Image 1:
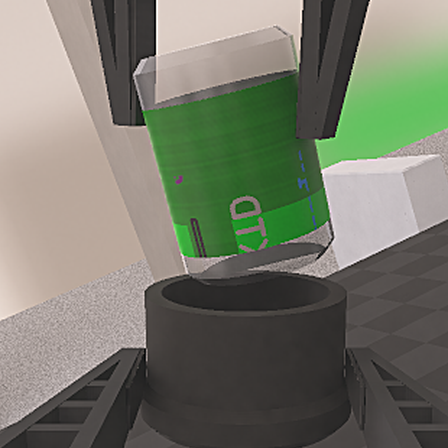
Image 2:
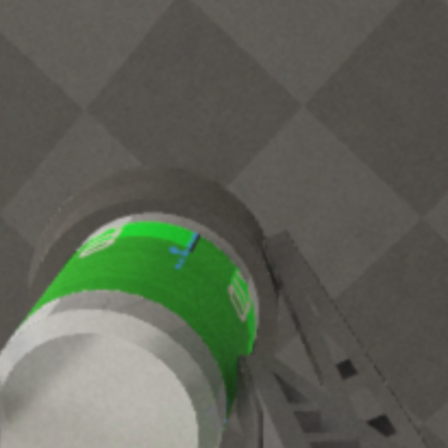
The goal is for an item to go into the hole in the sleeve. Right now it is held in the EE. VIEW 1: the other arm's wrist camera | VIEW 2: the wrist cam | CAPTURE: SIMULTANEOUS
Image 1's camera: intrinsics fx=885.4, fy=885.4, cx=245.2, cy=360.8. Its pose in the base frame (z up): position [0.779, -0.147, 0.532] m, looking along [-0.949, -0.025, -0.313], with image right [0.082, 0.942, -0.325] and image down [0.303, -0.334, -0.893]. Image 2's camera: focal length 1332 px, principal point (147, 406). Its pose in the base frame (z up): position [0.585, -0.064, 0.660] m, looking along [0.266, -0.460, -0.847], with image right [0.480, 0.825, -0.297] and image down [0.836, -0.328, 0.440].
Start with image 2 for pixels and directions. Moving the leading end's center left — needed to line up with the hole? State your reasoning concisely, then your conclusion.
Leading end at (162, 303), hole at (152, 324)
Gap along the axis ≈ 4.4 mm
Pushed straight in, it lands at (162, 296)
Its miss has a component of 10.1 px right
Scale that way ≈ 7.07 px/mm
Offset = 10.1 / 7.07 = 1.4 mm
Answer: Yes
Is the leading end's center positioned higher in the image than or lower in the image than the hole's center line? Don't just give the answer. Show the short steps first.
Leading end at (162, 303), hole at (152, 324)
Gap along the axis ≈ 4.4 mm
Pushed straight in, it lands at (162, 296)
Its miss has a component of 27.9 px up in the image
Scale that way ≈ 6.85 px/mm
Offset = 27.9 / 6.85 = 4.1 mm
Answer: Higher
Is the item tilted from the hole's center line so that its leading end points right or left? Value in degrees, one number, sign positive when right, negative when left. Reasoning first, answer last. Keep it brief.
Leading end at (162, 303)
30 mm back along its center line: (113, 396)
If it were straight, that would be at (161, 363)
The difference has a component of 48.7 px left
At about 8.53 px/mm, that's 48.7 / 8.53 = 5.7 mm
Its tail end leans asin(5.7 / 30) = 11° that way, so its leading end points right
Answer: 11
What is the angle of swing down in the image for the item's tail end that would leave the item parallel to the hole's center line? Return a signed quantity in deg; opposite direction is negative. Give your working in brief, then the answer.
Leading end at (162, 303)
30 mm back along its center line: (113, 396)
If it were straight, that would be at (161, 363)
The difference has a component of 34.6 px down in the image
At about 8.12 px/mm, that's 34.6 / 8.12 = 4.3 mm
Its tail end leans asin(4.3 / 30) = 8° that way, so its leading end points up in the image
Answer: -8
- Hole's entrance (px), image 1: (245, 290)
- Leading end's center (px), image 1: (262, 263)
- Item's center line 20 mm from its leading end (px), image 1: (235, 152)
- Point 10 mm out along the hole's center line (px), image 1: (245, 234)
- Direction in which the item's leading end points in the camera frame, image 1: [0.23, 0.91, 0.35]
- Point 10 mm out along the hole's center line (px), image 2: (151, 342)
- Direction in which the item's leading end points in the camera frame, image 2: [0.20, -0.43, 0.88]
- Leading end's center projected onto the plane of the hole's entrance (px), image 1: (261, 286)
